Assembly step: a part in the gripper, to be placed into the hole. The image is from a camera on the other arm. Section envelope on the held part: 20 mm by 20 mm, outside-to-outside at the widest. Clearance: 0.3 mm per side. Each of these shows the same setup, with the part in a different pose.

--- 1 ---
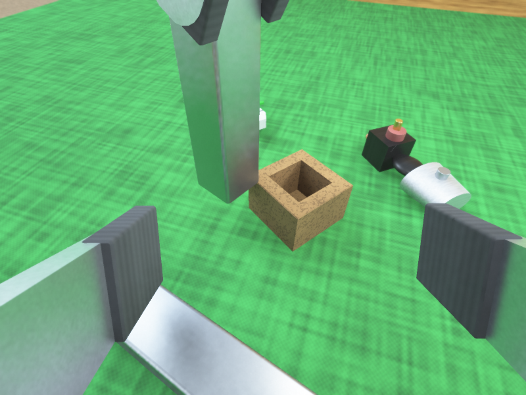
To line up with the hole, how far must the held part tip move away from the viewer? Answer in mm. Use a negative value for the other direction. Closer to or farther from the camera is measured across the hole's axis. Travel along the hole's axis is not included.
+4

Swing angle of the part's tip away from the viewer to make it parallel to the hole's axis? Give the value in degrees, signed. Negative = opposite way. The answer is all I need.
0
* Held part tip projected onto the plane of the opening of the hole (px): (228, 182)
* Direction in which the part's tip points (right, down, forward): [-0.02, 0.71, 0.71]

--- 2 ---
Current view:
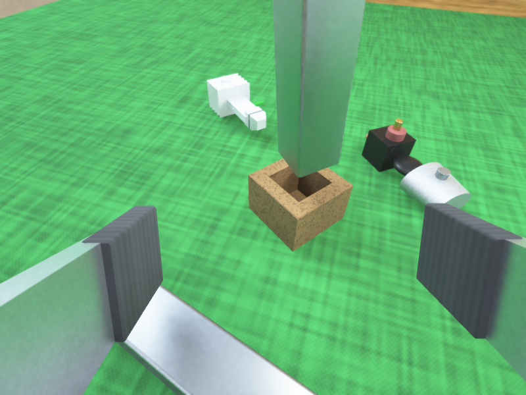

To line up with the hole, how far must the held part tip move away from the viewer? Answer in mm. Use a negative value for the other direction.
-2

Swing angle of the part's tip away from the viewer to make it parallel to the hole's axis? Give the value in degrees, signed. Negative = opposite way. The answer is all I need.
-5
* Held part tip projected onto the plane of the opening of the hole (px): (304, 177)
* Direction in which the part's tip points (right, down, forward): [0.07, 0.65, 0.75]

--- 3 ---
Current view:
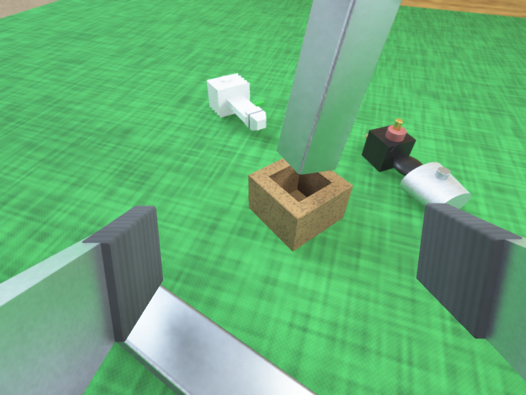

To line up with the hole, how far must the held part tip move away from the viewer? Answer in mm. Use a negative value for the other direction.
-2

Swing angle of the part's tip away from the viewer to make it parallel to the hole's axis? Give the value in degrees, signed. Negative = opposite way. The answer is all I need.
+10
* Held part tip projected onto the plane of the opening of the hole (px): (302, 177)
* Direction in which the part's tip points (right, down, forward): [-0.19, 0.78, 0.59]

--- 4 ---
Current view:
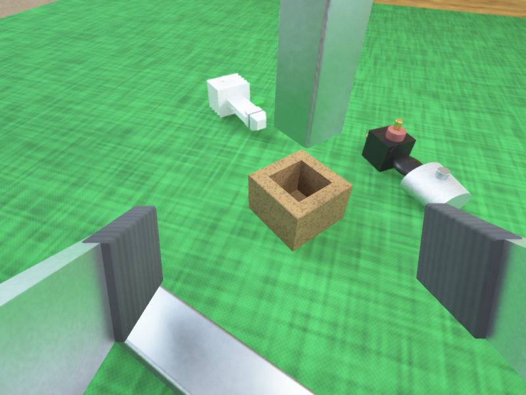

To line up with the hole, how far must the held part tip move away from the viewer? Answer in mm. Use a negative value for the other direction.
0

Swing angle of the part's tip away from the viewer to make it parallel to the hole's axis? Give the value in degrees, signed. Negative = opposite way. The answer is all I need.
0
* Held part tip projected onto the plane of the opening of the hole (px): (300, 179)
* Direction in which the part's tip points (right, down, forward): [-0.02, 0.71, 0.71]

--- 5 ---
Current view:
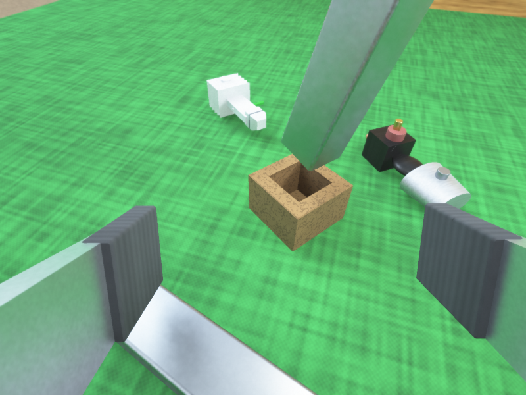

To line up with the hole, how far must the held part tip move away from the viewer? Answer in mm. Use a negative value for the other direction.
-5

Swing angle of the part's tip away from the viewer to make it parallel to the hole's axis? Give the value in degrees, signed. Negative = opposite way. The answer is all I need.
-5
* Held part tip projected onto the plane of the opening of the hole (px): (306, 173)
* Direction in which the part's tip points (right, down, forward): [-0.22, 0.59, 0.78]

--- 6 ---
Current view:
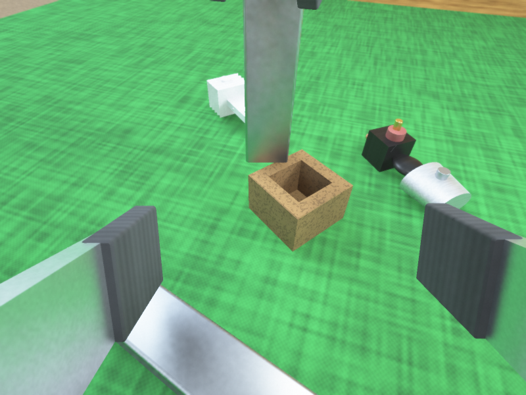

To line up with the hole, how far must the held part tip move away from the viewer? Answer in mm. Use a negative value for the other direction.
-17

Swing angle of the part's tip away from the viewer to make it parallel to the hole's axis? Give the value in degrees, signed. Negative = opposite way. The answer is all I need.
0
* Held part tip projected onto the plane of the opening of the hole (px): (266, 154)
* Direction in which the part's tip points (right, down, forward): [-0.03, 0.70, 0.71]

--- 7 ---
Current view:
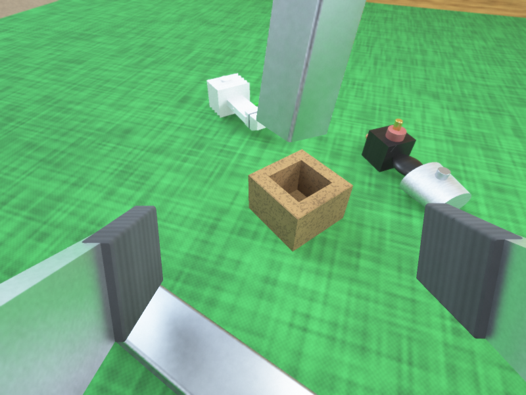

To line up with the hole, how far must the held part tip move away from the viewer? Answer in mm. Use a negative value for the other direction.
+6

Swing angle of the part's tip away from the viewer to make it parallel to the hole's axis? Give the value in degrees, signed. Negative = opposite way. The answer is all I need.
+9
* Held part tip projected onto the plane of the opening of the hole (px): (285, 186)
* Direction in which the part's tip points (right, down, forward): [-0.15, 0.79, 0.59]

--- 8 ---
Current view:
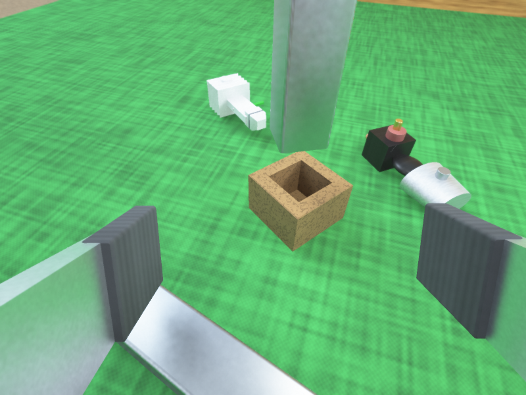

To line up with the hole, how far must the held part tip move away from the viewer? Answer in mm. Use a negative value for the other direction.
-2

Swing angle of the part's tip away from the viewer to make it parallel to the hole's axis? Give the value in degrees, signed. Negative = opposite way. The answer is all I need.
0
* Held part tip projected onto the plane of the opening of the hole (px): (293, 175)
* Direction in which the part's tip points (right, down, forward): [-0.01, 0.71, 0.70]
